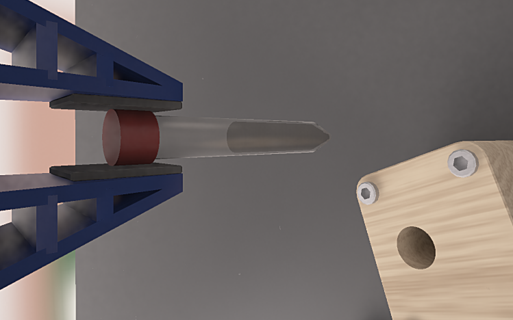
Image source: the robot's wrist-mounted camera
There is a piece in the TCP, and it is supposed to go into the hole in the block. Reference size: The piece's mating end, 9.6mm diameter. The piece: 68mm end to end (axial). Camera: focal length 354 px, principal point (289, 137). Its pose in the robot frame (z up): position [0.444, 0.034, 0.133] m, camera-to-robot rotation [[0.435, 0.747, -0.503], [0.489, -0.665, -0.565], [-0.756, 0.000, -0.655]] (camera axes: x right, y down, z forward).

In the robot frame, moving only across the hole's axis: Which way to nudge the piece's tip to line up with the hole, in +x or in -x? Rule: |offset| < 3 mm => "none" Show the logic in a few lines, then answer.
Move down in the image ≈ 36.3 mm, along [0.88, -0.48, 0.00]
Move away from the camera ≈ -22.0 mm, along [-0.48, -0.88, 0.00]
x: 36.3 × 0.88 + -22.0 × -0.48 = 42.5 mm
Answer: +x
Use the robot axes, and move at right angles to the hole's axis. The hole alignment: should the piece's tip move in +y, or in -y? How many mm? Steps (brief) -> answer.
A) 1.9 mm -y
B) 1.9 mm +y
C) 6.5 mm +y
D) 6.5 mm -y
Move down in the image ≈ 36.3 mm, along [0.88, -0.48, 0.00]
Move away from the camera ≈ -22.0 mm, along [-0.48, -0.88, 0.00]
y: 36.3 × -0.48 + -22.0 × -0.88 = 1.9 mm
Answer: B
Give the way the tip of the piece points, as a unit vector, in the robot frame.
[-0.03, -0.03, -1.00]
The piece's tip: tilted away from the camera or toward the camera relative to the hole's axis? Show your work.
If it were straight, the piece would be seen about 43° from end-on
It's seen about 40° from end-on
Its back end leans 43 - 40 = 3° toward the camera, so its tip points away from the camera
Answer: away
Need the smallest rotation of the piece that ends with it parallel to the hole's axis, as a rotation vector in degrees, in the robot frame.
[2, -2, 0]
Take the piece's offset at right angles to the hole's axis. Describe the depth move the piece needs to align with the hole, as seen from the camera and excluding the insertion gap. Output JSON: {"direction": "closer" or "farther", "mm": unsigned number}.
{"direction": "closer", "mm": 22.0}
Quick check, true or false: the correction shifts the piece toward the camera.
True
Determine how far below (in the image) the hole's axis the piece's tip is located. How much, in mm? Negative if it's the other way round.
-36.3
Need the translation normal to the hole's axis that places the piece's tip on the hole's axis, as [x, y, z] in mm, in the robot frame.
[42.4, 1.8, 0.0]
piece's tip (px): (328, 136)
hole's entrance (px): (415, 247)
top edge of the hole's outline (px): (411, 226)
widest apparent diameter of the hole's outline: 46 px
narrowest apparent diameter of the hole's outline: 35 px
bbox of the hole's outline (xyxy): [396, 226, 435, 269]
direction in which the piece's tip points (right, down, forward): [0.73, 0.00, 0.69]
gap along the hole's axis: 2.9 mm
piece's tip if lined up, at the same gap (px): (409, 249)
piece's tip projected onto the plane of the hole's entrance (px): (334, 136)
